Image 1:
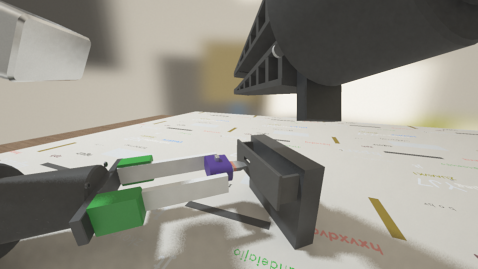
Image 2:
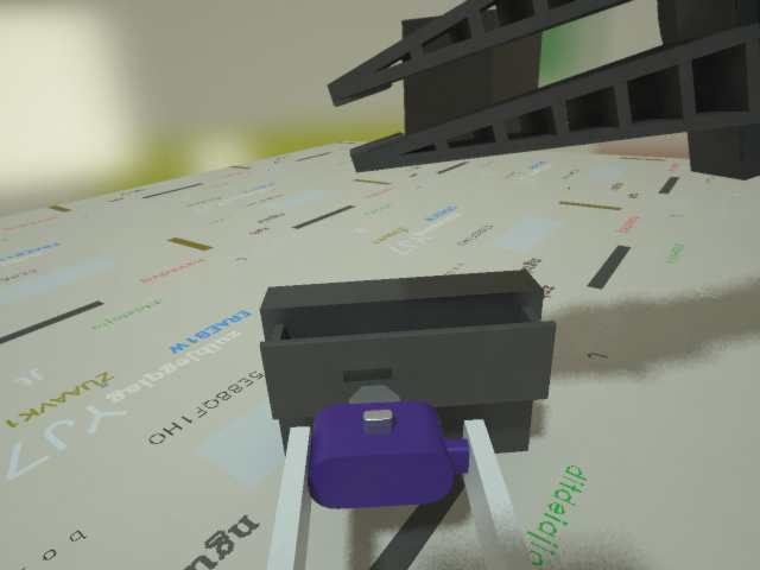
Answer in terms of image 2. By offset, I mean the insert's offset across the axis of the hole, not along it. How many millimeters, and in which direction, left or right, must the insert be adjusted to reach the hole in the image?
1.5 mm, left

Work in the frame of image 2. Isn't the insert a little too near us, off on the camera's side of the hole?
No

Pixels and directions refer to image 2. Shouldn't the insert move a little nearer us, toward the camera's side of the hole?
Yes

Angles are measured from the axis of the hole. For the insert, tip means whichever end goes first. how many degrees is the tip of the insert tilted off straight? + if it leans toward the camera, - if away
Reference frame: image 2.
-2°
